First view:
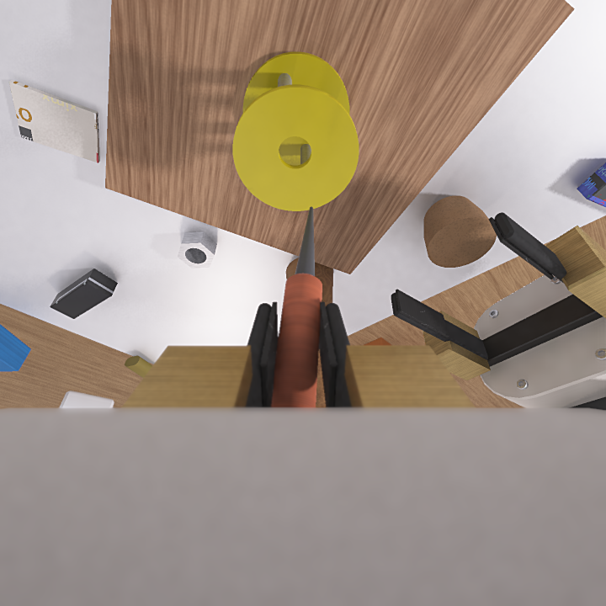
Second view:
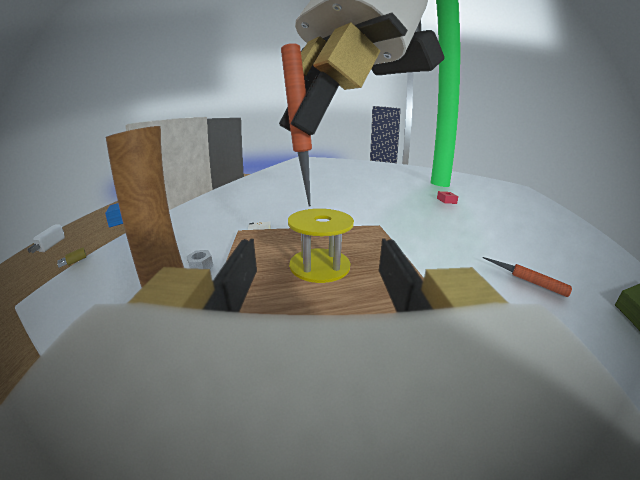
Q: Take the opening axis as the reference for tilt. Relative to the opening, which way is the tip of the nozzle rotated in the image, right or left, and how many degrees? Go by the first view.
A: Right, 5 degrees

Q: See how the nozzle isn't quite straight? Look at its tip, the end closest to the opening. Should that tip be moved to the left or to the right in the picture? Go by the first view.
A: Left

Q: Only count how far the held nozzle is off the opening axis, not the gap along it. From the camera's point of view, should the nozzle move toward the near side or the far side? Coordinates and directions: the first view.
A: Toward the near side.

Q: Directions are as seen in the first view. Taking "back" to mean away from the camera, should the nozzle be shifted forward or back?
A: forward

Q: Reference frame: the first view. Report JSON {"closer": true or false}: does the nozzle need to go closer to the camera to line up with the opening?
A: {"closer": true}

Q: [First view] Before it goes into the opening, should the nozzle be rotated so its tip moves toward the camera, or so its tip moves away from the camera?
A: It should be rotated so its tip moves away from the camera.

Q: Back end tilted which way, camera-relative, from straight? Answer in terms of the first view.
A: Away from the camera.

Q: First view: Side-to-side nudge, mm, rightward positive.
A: -5 mm

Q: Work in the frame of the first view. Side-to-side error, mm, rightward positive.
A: 5 mm

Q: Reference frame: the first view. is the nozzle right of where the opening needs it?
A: yes
